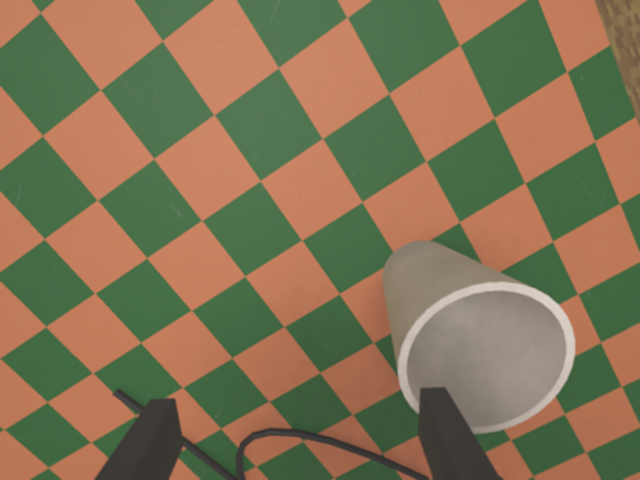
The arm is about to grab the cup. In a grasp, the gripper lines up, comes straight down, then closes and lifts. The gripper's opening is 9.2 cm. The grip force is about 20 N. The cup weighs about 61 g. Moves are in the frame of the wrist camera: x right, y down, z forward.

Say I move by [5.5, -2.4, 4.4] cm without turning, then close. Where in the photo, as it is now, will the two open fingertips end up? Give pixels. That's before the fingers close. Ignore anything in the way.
[321, 329] and [500, 322]

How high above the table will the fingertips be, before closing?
5.8 cm

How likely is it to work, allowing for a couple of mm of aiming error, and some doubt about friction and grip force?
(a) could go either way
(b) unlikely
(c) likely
b
